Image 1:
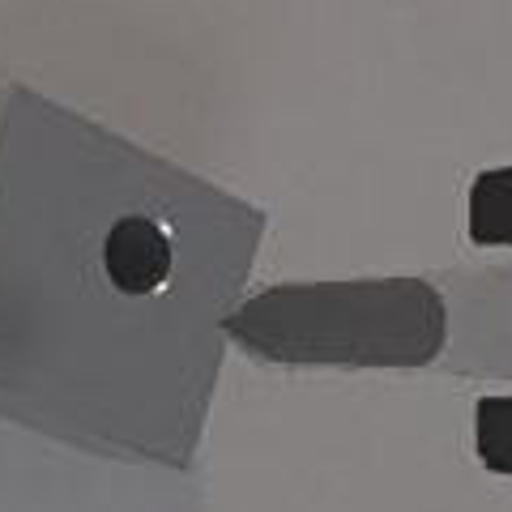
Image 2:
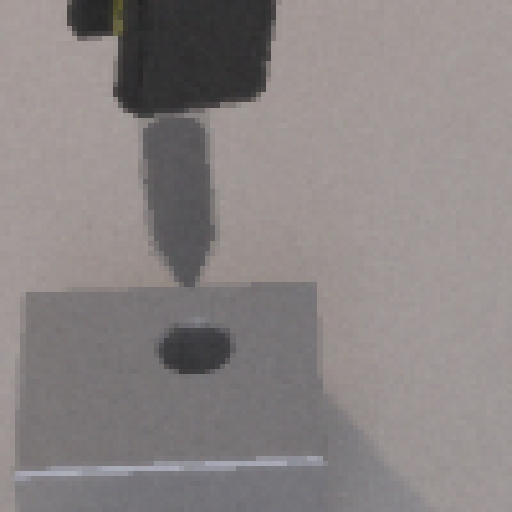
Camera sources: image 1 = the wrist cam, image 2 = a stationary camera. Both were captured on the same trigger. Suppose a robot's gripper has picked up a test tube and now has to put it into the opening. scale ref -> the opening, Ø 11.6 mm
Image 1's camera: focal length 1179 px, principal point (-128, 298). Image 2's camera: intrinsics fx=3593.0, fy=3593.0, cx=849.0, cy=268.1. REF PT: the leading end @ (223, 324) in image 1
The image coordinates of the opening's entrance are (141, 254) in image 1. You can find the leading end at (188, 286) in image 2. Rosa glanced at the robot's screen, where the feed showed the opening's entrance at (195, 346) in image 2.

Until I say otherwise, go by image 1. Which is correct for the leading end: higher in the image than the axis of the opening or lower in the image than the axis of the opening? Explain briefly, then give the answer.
Leading end at (223, 324), opening at (141, 254)
Gap along the axis ≈ 23.4 mm
Pushed straight in, it lands at (119, 325)
Its miss has a component of 69.4 px down in the image
Scale that way ≈ 6.83 px/mm
Offset = 69.4 / 6.83 = 10.2 mm
=> Lower
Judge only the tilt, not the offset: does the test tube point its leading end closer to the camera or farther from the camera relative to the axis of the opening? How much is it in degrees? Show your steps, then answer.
Leading end at (223, 324)
30 mm back along its center line: (409, 322)
If it were straight, that would be at (411, 323)
The difference has a component of 2.8 px closer to the camera
At about 7.32 px/mm, that's 2.8 / 7.32 = 0.4 mm
Its tail end leans asin(0.4 / 30) = 1° that way, so its leading end points farther from the camera
=> Farther, 1°
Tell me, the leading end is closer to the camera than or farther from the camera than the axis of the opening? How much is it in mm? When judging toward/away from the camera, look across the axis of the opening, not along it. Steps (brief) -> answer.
Image 1: leading end at (223, 324), opening at (141, 254)
Image 2: leading end at (188, 286), opening at (195, 346)
Let g be the gap along the axis, d the offset away from image 1's camera, and s the offset downward in image 1
s ≈ 10.2 mm
In image 1 it looks 9.3 mm out along the axis: 0.57 g + 0.82 d - 0.04 s = 9.3
In image 2 it looks -0.4 mm across the axis (right is positive): 0.93 d + 0.38 s = -0.4
Solving: g = 23.6 mm, d = -4.6 mm
=> Closer, 4.6 mm
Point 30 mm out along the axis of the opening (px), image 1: (283, 240)
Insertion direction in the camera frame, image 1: [-0.37, 0.03, 0.93]
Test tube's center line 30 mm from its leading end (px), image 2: (174, 138)
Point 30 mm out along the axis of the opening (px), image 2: (184, 206)
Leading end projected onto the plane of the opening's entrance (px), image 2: (196, 394)
